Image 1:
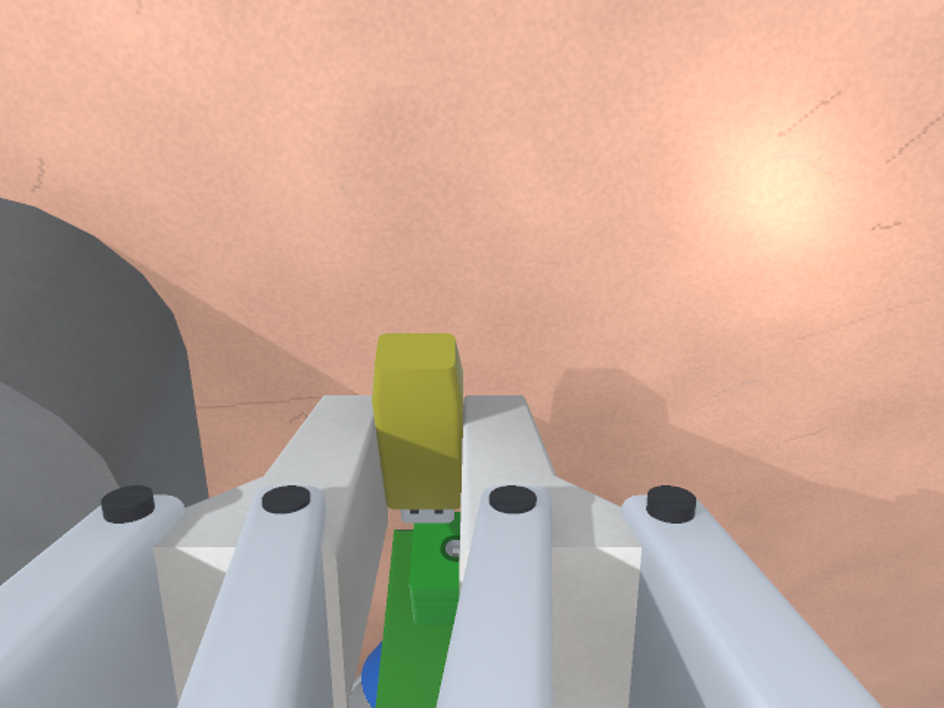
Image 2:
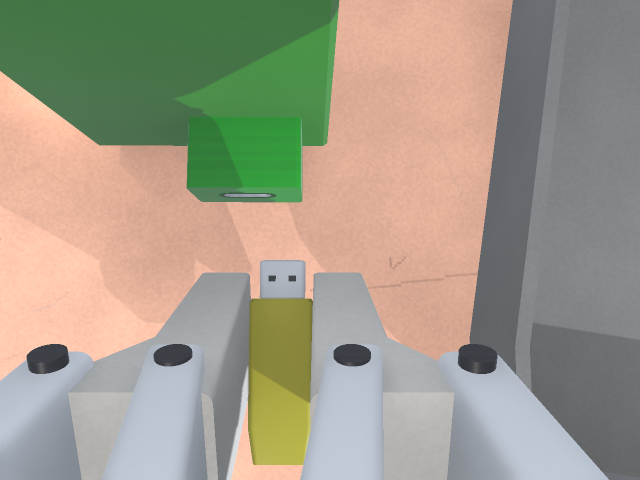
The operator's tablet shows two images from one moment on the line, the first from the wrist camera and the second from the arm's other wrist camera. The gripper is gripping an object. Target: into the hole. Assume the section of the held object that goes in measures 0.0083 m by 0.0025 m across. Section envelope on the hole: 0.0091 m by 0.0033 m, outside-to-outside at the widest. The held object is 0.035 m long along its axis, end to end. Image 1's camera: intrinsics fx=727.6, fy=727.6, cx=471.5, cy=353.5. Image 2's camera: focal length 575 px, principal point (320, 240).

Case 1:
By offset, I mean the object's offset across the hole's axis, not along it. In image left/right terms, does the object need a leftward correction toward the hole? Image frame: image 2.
Yes
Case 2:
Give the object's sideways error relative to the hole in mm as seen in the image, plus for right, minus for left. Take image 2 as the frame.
+6.6 mm
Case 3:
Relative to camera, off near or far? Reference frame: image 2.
Near
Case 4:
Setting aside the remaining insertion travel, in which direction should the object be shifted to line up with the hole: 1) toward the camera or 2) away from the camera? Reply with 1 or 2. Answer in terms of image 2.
2
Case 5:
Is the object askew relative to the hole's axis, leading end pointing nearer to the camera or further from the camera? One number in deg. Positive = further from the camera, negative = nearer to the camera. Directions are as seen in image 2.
0
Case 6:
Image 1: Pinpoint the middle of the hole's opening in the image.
(472, 548)
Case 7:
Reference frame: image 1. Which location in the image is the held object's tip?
(427, 517)
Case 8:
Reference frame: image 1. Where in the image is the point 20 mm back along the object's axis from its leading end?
(421, 433)
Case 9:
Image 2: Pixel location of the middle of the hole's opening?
(247, 195)
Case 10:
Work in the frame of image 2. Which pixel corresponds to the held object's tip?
(282, 260)
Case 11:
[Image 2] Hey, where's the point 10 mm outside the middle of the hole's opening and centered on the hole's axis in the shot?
(247, 247)
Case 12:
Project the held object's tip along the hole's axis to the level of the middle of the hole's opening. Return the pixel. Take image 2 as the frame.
(283, 193)
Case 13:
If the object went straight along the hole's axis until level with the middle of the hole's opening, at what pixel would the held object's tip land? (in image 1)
(431, 560)
